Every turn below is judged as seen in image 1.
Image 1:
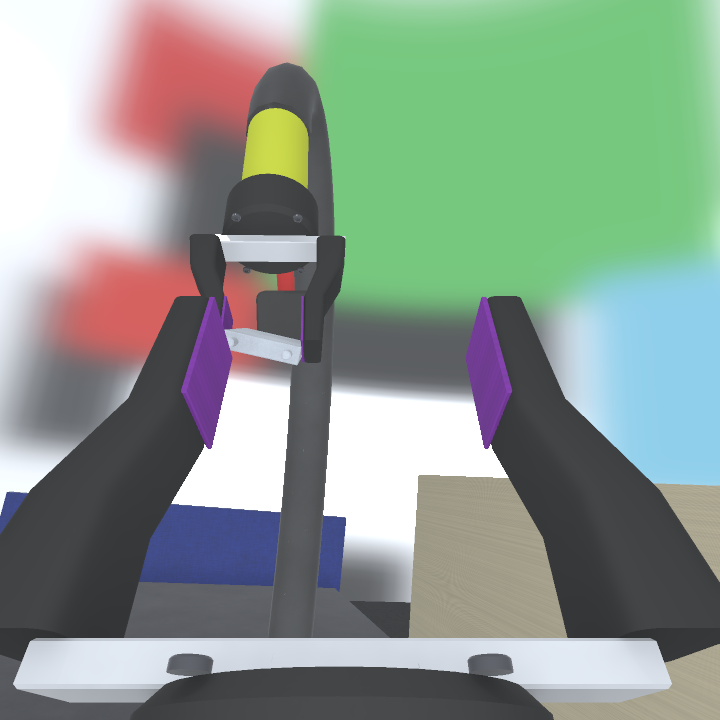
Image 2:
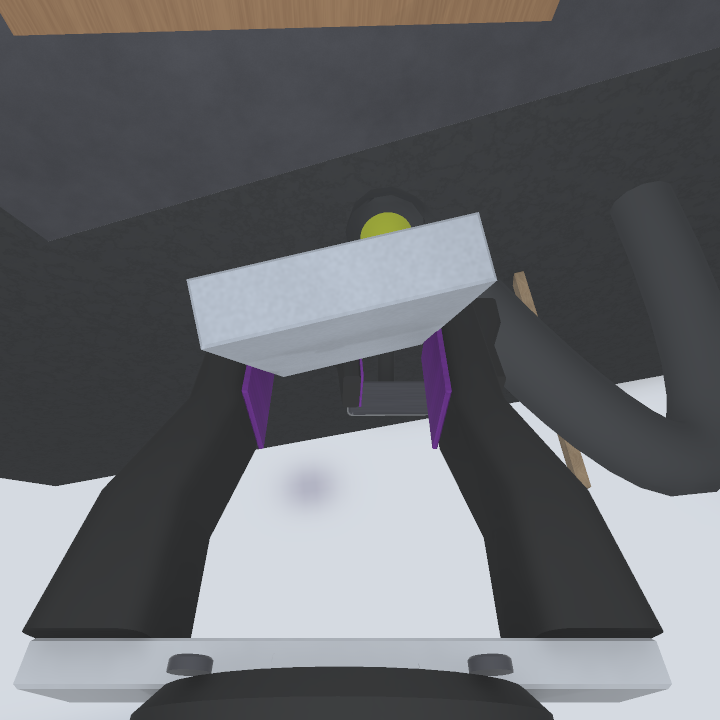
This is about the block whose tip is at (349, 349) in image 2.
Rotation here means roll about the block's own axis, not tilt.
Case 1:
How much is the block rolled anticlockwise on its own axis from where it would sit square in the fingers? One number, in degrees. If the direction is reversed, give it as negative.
-13

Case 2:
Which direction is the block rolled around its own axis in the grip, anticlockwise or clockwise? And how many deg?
clockwise, 13°

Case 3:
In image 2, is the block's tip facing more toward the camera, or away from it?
away
